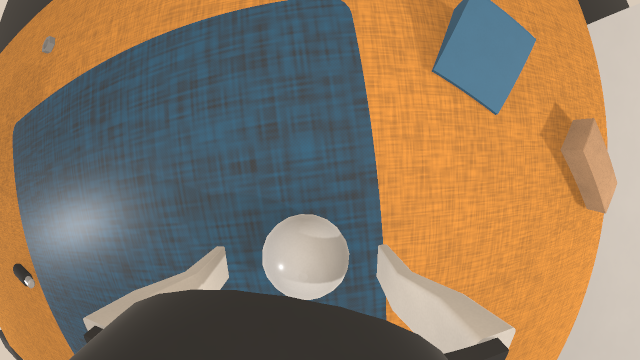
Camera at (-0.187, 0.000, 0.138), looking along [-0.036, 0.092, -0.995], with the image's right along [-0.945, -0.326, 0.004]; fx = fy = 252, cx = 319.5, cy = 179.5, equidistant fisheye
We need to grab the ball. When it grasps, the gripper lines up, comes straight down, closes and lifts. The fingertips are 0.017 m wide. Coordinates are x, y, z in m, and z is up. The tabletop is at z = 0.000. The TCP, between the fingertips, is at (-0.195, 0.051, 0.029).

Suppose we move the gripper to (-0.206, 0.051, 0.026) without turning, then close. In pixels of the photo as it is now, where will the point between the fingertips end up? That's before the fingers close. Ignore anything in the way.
(322, 269)

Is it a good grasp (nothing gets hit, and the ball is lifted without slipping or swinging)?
Yes
